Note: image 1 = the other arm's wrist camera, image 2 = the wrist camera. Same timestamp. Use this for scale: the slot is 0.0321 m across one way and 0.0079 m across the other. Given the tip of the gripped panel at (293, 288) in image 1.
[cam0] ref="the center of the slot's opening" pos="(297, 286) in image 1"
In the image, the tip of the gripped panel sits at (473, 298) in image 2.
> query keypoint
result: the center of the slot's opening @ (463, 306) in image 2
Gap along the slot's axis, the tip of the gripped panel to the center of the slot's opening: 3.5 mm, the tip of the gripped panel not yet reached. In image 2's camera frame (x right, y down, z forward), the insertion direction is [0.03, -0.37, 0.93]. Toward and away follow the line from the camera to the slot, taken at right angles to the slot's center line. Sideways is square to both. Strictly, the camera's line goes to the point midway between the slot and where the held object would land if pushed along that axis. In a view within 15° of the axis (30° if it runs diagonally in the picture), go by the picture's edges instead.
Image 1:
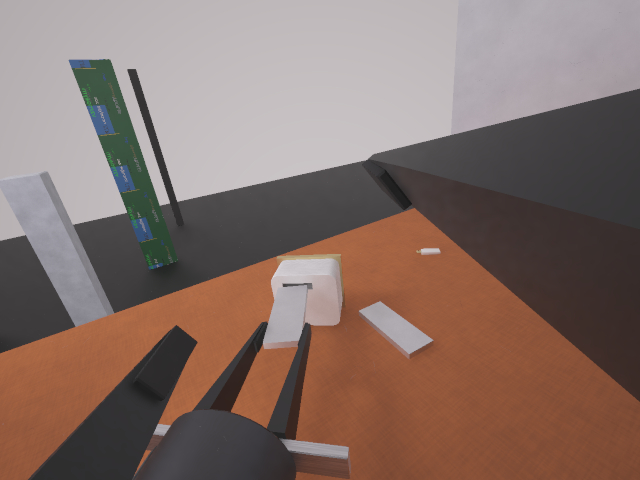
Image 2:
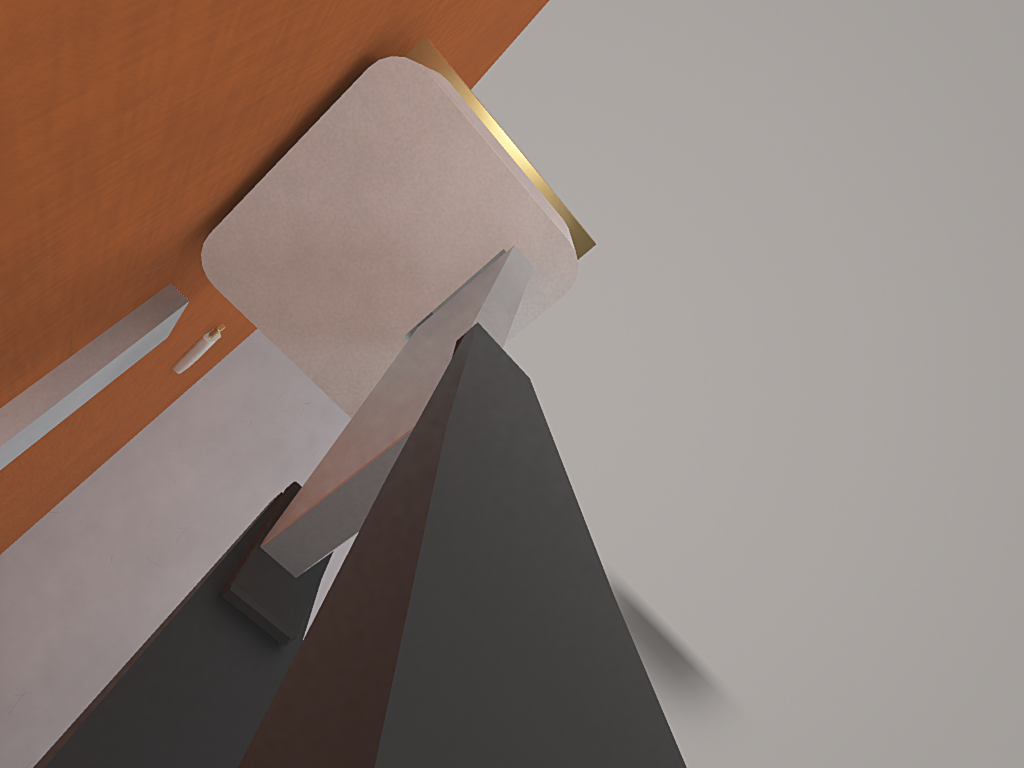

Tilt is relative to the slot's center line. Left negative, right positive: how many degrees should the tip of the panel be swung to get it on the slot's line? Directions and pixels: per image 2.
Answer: -4°
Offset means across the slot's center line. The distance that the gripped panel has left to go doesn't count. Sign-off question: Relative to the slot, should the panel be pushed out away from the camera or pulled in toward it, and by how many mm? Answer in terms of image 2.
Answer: Out away from the camera, 3.7 mm
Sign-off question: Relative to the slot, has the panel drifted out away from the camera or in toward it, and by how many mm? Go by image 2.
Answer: In toward the camera, 3.7 mm
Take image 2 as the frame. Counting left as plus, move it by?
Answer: 1.6 mm
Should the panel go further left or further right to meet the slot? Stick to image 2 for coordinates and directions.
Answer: left
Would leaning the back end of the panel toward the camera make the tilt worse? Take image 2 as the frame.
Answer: No
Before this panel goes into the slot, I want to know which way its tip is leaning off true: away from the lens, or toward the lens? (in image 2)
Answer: Toward the lens
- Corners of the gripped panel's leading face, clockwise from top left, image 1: (277, 287), (307, 284), (308, 290), (279, 292)
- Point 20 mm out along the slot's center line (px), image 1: (293, 297)
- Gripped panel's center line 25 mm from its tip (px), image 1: (290, 303)
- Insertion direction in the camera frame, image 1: [0.15, -0.40, 0.91]
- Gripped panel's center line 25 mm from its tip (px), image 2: (450, 339)
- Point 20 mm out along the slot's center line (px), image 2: (453, 331)
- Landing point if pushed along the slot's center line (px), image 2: (475, 294)
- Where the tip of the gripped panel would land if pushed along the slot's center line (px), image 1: (293, 286)
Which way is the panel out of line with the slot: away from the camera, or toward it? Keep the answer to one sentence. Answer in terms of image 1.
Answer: It is out of line away from the camera.
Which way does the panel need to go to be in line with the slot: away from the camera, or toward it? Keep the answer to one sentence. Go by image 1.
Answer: It needs to go toward the camera.
